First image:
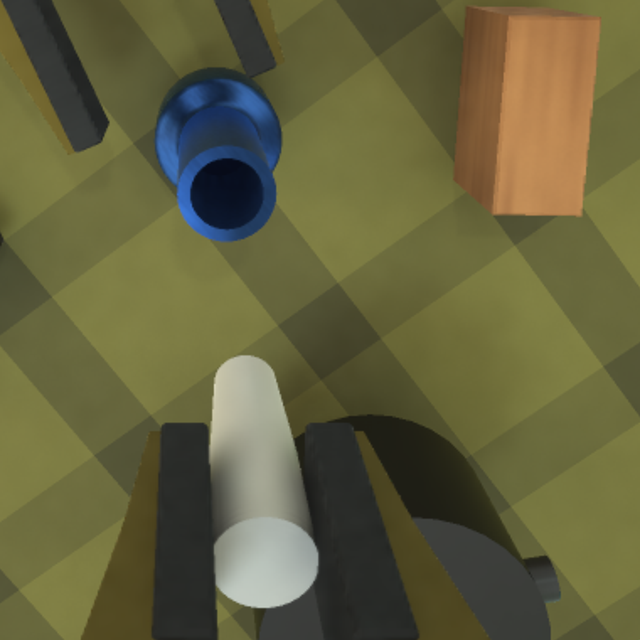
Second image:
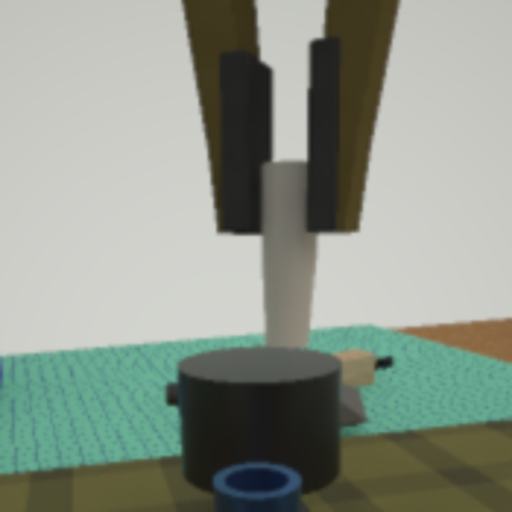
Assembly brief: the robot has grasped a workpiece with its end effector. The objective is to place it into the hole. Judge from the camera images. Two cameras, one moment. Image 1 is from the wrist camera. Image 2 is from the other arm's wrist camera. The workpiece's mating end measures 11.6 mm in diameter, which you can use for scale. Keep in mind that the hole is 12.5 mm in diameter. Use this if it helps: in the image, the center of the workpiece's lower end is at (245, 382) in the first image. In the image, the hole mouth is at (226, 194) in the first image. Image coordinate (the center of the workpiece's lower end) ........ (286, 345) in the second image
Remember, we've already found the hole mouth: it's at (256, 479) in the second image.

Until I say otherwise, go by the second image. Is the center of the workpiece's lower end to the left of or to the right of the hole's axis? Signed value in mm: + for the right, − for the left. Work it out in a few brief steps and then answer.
Tip at (286, 345), hole at (256, 479)
Gap along the axis ≈ 21.4 mm
Pushed straight in, it lands at (287, 439)
Its miss has a component of 30.5 px to the right
Scale that way ≈ 4.82 px/mm
Offset = 30.5 / 4.82 = 6.3 mm
Final answer: +6.3
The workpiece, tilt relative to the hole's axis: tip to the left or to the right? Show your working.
Tip at (286, 345)
30 mm back along its center line: (290, 200)
If it were straight, that would be at (286, 200)
The difference has a component of 4.9 px to the right
At about 4.88 px/mm, that's 4.9 / 4.88 = 1.0 mm
Its tail end leans asin(1.0 / 30) = 2° that way, so its tip points to the left
Final answer: left
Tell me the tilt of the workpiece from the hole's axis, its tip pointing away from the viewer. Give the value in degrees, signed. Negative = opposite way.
-5
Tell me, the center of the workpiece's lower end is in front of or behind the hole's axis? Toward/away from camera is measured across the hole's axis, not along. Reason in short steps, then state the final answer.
The second image: tip at (286, 345), hole at (256, 479)
The first image: tip at (245, 382), hole at (226, 194)
Let g be the gap along the axis, d the offset away from the second image's camera, and s the offset to the right in the second image
s ≈ 6.3 mm
In the second image it looks 28.5 mm out along the axis: 0.92 g + 0.39 d - 0.01 s = 28.5
In the first image it looks 28.4 mm out along the axis: 0.27 g + 0.94 d + 0.18 s = 28.4
Solving: g = 21.4 mm, d = 22.9 mm
Final answer: behind
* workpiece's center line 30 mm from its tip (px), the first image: (259, 520)
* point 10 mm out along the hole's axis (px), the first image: (229, 211)
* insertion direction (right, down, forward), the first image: [0.00, -0.19, 0.98]
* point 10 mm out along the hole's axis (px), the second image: (256, 429)
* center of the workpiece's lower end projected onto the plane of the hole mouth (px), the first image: (237, 324)
